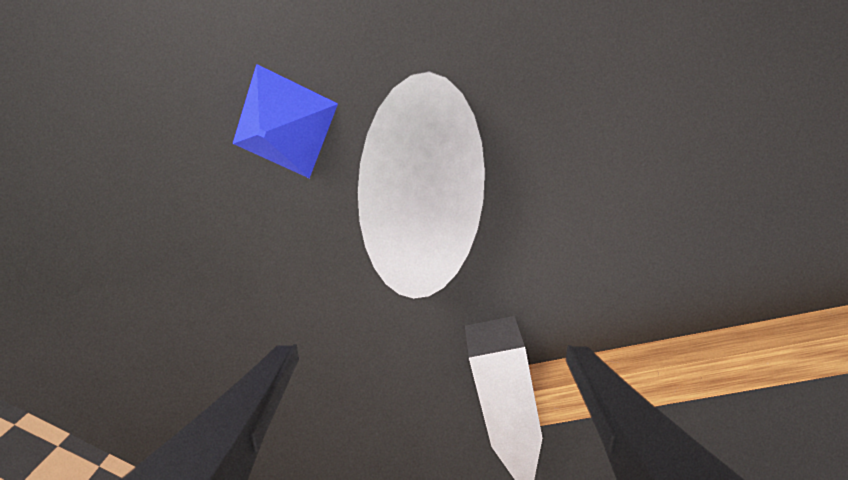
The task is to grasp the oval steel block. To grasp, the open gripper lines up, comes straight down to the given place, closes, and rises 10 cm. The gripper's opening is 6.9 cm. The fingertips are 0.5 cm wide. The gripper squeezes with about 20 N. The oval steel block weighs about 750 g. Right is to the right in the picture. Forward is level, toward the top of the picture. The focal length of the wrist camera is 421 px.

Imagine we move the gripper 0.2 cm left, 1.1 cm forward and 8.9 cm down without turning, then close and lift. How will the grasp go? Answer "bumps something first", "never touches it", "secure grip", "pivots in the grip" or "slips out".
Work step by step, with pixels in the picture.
Open fingertips: [348, 204] and [504, 204]
Their height above the table: 1.1 cm
Way in: clear.
The fingers overlap it by 1.6 cm from their tips.
Width at the pads: 4.9 cm
Once gripped, the pads press on it about 5° from head-on.
Weight: about 750 g
Center of mass: [421, 188], 0.8 cm horizontally from the middle of where it's gripped
The pads can hold that.
Answer: secure grip
